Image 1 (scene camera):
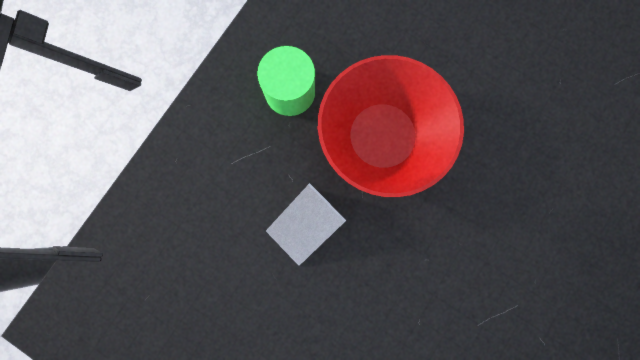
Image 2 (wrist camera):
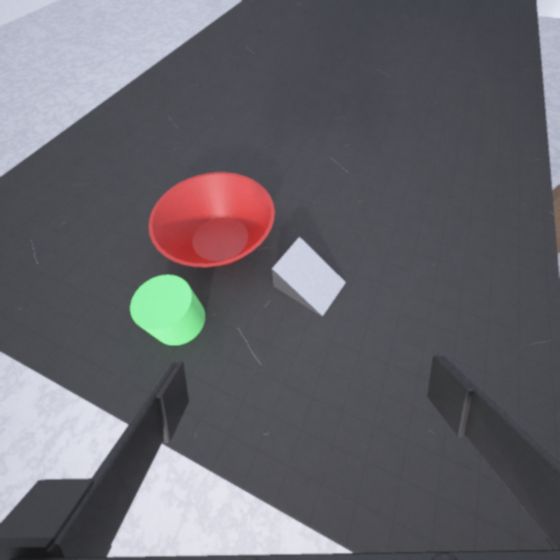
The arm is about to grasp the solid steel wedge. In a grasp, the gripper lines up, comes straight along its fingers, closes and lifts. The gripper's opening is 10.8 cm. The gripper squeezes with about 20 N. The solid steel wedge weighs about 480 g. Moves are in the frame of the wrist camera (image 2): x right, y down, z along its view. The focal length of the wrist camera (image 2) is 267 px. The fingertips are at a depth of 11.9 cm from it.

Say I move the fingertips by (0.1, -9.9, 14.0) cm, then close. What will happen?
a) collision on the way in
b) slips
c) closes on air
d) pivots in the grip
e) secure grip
c

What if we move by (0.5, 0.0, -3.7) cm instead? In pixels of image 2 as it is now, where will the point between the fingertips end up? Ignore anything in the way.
(335, 423)

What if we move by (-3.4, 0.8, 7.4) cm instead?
(249, 352)
